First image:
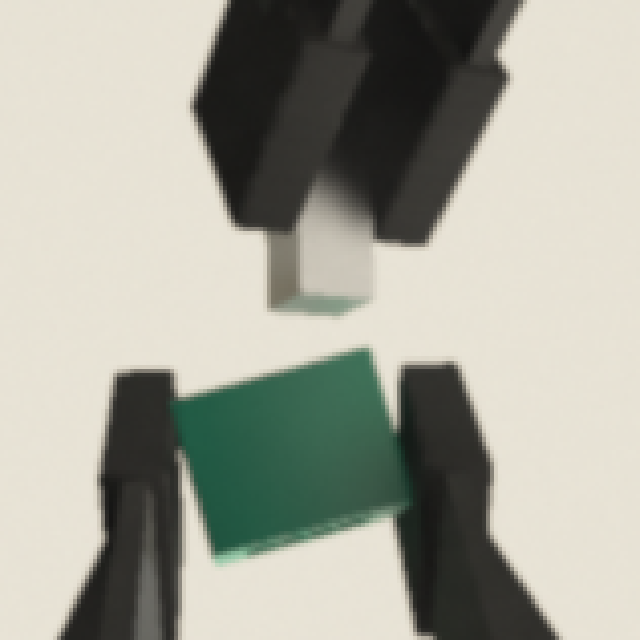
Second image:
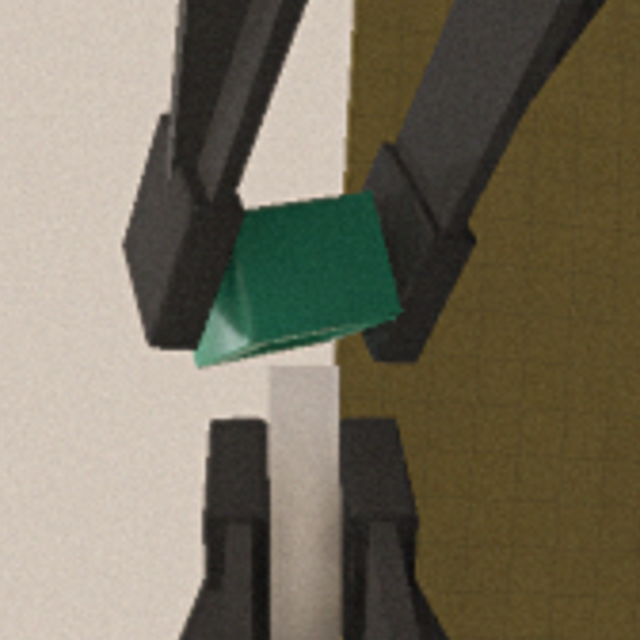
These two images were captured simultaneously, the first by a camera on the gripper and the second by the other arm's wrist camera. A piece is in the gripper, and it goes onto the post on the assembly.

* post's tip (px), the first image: (321, 305)
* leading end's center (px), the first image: (268, 391)
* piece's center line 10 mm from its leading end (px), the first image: (290, 468)
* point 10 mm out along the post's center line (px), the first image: (324, 392)
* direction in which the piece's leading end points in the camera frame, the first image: [-0.27, -0.95, 0.13]
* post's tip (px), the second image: (302, 371)
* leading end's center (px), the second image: (296, 342)
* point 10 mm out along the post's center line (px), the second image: (301, 298)
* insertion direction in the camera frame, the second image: [0.01, 1.00, -0.05]
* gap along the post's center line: 6.9 mm
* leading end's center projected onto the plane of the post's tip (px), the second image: (296, 388)
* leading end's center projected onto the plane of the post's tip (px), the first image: (266, 337)

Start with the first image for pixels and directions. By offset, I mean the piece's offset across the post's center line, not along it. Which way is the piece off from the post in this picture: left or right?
left

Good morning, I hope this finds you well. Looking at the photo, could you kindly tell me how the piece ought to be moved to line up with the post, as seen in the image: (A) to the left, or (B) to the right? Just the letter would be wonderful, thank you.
B

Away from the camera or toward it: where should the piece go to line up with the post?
Toward it

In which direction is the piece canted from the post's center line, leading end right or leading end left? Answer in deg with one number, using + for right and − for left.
-14.0

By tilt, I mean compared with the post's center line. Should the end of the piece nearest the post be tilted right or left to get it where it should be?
right

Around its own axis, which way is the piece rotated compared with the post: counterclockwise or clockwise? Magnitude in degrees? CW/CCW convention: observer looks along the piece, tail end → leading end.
21.9 deg counterclockwise

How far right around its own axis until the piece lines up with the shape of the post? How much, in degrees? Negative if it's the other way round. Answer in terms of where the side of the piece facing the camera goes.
21.9

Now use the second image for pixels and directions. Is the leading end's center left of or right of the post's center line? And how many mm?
0.8 mm left

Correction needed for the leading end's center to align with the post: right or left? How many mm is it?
0.8 mm right

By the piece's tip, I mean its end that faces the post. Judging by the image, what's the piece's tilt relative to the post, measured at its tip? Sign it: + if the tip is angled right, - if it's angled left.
12.8°

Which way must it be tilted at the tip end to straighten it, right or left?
left
